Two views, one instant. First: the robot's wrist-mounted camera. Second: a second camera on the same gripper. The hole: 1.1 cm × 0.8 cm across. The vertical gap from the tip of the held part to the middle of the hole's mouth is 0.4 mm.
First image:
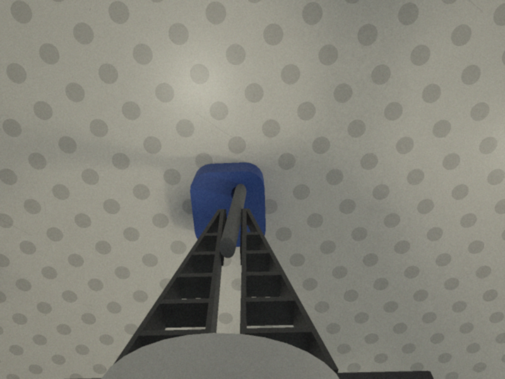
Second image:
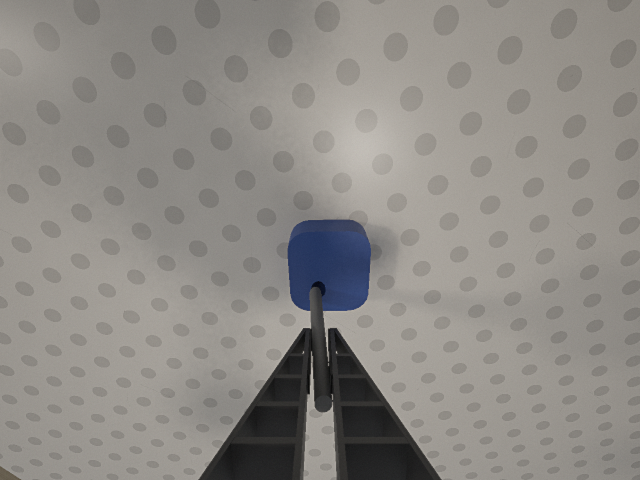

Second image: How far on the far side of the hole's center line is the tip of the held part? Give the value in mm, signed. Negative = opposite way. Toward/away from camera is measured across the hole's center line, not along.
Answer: 3

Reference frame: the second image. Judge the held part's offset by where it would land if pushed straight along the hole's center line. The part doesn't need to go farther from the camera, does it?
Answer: No, it doesn't.

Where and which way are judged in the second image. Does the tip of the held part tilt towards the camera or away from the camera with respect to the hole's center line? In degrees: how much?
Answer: Towards, 2 degrees

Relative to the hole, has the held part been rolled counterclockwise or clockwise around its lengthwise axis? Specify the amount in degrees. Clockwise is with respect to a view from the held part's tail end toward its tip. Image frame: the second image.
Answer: Clockwise, 1 degree

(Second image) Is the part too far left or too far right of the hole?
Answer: left

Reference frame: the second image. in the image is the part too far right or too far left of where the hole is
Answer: too far left

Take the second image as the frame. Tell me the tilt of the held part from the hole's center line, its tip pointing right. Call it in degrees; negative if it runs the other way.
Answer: -3

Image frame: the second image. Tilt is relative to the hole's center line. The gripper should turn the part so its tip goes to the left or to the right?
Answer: So the tip goes to the right.
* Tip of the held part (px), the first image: [240, 191]
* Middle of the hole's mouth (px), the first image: [237, 195]
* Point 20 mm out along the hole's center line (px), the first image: [236, 209]
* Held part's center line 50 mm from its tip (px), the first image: [231, 229]
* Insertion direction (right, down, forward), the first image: [-0.01, -0.37, 0.93]
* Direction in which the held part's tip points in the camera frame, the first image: [0.05, -0.35, 0.94]
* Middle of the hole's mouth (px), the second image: [318, 289]
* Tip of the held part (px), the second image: [315, 293]
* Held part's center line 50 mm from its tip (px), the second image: [320, 367]
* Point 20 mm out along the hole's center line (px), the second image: [318, 312]
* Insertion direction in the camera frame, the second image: [0.00, -0.42, 0.91]
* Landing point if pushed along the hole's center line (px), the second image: [315, 293]
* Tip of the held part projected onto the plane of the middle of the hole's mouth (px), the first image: [240, 191]
